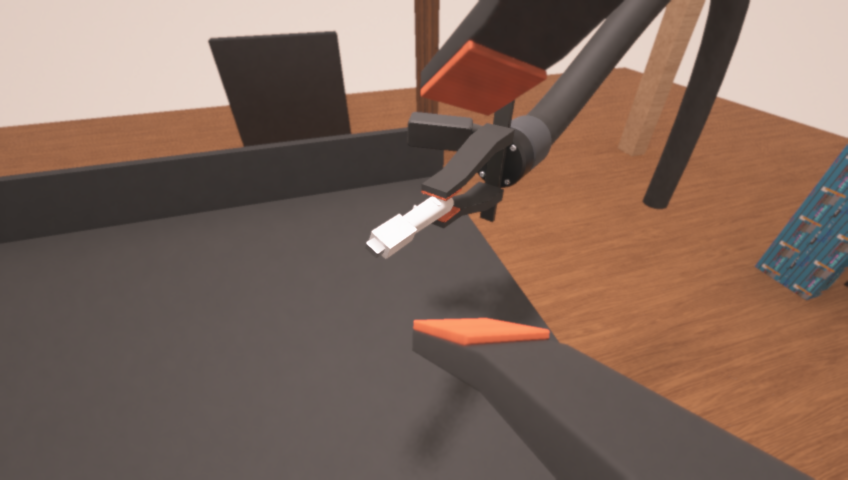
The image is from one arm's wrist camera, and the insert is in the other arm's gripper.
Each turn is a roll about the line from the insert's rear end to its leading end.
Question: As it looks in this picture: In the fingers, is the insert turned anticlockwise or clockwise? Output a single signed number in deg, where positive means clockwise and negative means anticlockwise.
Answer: 21
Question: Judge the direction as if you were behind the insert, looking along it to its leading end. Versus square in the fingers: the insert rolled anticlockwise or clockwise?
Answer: Anticlockwise
